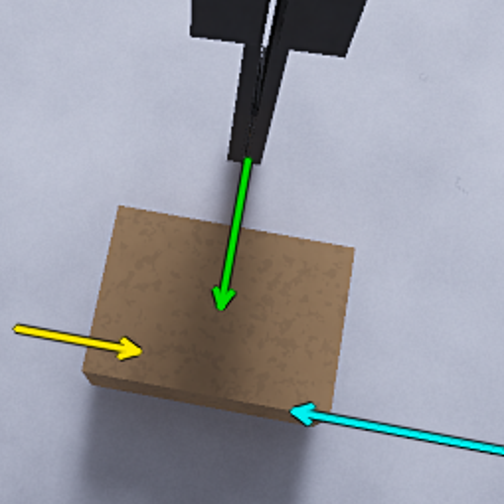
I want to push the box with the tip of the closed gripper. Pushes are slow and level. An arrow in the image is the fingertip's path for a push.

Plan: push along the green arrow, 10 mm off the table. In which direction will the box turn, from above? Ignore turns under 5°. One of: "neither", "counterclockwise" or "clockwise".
neither
